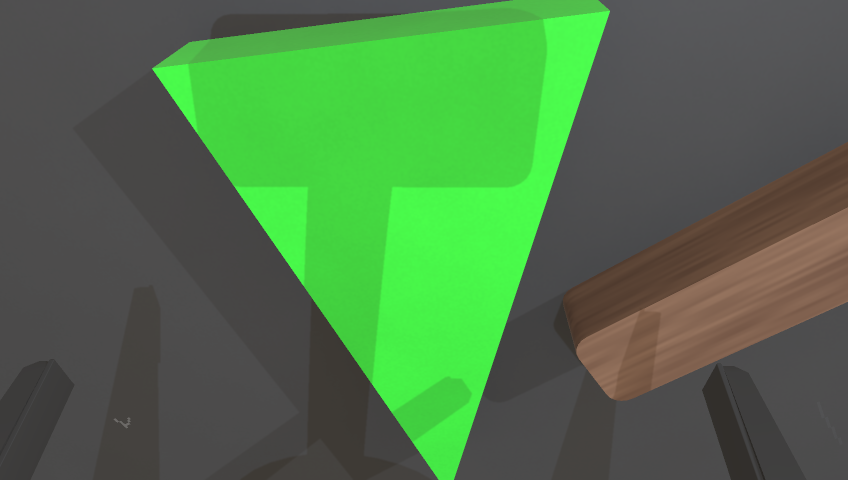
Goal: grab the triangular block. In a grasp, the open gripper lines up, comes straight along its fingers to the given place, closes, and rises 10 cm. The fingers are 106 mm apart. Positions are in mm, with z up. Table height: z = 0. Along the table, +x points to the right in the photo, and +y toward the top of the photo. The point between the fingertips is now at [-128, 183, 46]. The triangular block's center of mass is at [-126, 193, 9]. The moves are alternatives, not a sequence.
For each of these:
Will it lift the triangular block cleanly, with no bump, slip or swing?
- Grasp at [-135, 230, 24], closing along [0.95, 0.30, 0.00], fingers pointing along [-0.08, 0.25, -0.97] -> No
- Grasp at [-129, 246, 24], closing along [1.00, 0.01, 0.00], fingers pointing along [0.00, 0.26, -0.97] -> No
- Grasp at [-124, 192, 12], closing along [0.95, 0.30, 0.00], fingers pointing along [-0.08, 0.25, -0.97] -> Yes
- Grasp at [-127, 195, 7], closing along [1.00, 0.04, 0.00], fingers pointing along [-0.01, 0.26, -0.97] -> Yes
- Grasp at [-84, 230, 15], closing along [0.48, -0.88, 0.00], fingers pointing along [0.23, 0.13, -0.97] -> No
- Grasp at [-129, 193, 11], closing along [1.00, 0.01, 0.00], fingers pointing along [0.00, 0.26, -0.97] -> Yes
